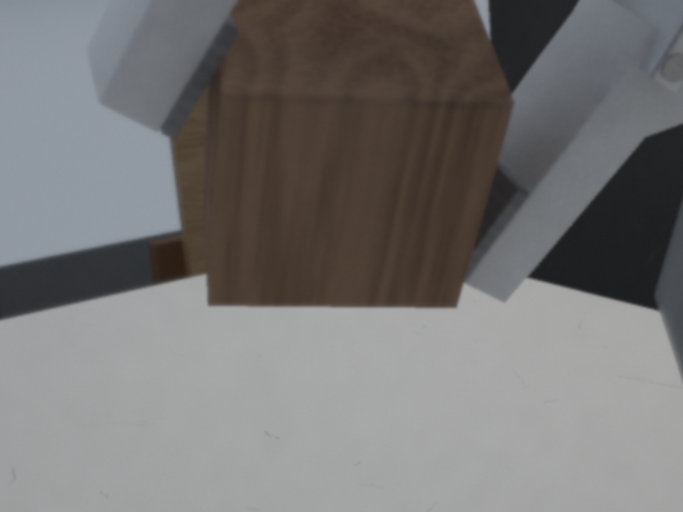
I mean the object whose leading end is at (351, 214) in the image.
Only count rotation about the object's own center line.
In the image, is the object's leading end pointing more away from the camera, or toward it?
toward
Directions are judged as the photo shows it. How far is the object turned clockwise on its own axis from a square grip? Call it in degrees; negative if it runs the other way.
-30
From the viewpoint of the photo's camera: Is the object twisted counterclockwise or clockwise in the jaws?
counterclockwise
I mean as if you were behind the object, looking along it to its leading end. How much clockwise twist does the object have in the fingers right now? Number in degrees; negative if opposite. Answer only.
30
